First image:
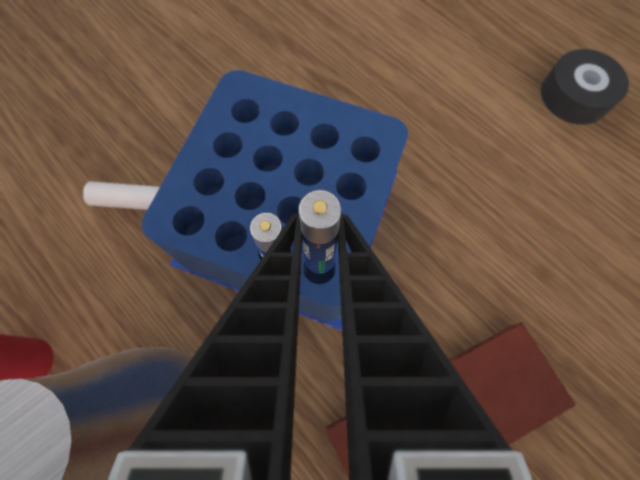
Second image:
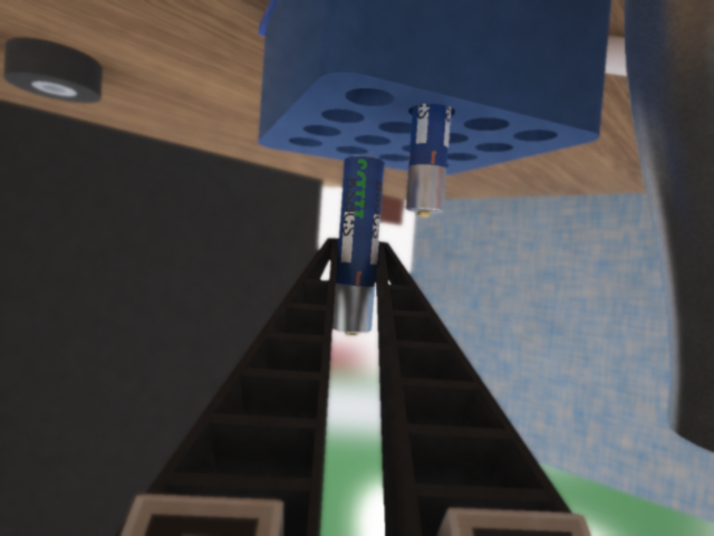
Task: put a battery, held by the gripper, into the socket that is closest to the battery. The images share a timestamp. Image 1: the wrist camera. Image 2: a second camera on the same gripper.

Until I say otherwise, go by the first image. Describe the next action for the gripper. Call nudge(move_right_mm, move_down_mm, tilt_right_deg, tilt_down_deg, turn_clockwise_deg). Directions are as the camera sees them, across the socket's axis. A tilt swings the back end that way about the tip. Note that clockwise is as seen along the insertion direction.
nudge(-0.2, -1.2, 0, 0, 0)
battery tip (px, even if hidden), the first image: (320, 259)
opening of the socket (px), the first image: (319, 268)
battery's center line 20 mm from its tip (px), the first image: (320, 240)
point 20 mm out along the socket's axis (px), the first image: (319, 252)
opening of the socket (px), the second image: (369, 97)
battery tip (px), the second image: (364, 160)
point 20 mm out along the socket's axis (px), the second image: (364, 175)
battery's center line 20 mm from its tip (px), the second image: (358, 237)
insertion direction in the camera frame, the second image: [0.07, -1.00, -0.03]
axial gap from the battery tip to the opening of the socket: 16.4 mm
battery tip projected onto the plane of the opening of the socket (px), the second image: (369, 95)
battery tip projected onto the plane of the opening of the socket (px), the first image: (320, 271)
